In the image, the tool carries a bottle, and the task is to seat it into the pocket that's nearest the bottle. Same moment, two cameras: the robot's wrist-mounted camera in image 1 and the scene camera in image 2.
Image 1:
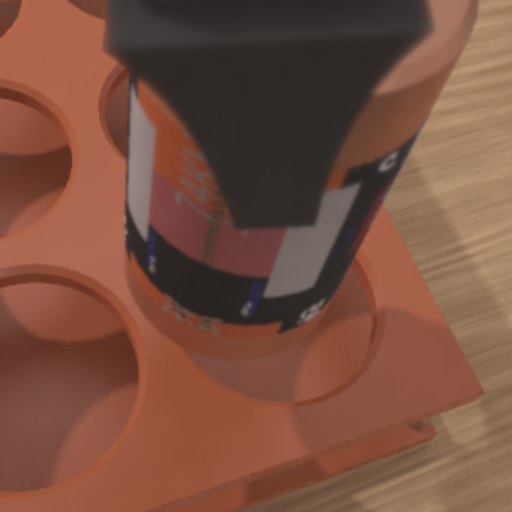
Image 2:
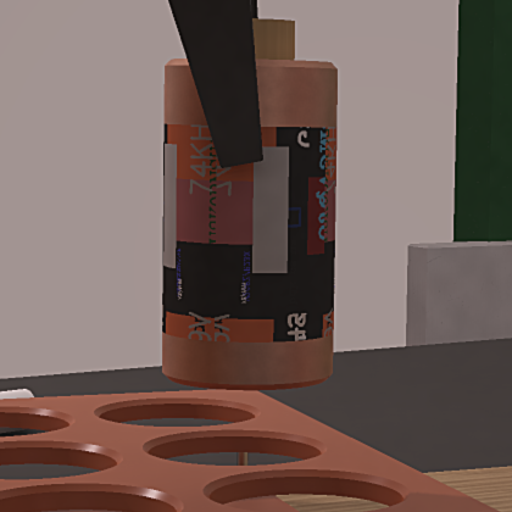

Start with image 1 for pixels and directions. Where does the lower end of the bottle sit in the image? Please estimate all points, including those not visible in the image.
(229, 262)
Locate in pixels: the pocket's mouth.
(277, 298)
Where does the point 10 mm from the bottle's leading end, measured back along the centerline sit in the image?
(235, 242)
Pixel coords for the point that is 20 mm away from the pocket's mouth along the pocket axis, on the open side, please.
(289, 265)
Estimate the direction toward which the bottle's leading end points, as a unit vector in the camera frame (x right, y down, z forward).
[-0.11, 0.55, 0.83]
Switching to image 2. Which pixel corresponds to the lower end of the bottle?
(247, 377)
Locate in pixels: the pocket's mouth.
(306, 490)
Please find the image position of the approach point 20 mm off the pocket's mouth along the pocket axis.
(307, 427)
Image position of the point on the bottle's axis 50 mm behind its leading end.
(249, 213)
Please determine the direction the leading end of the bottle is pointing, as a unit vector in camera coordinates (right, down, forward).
[-0.02, 1.00, 0.09]
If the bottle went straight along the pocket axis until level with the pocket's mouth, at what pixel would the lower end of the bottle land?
(245, 496)
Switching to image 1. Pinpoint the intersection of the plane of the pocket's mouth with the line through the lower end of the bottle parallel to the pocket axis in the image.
(213, 324)
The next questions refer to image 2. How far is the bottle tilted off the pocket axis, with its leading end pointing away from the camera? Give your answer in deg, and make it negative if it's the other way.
0
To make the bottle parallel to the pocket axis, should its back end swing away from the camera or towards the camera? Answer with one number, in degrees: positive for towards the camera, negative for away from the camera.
0
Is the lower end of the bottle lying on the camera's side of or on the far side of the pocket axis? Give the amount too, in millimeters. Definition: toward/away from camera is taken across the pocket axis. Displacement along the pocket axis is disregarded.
camera's side, 8.8 mm
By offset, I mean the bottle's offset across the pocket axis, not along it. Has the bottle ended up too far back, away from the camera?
No
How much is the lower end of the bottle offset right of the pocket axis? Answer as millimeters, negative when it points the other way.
-18.7
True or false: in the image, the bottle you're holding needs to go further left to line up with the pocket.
False
